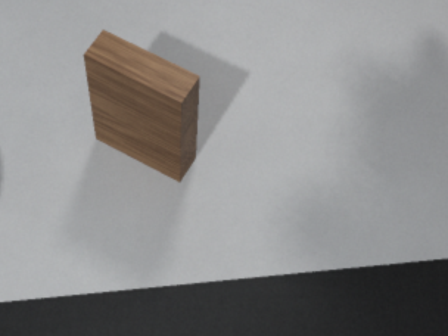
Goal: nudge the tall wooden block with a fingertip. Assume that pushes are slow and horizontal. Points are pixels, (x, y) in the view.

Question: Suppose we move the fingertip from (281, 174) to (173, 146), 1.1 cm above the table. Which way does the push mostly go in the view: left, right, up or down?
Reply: left

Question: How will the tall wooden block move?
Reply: It slides along with almost no turn.
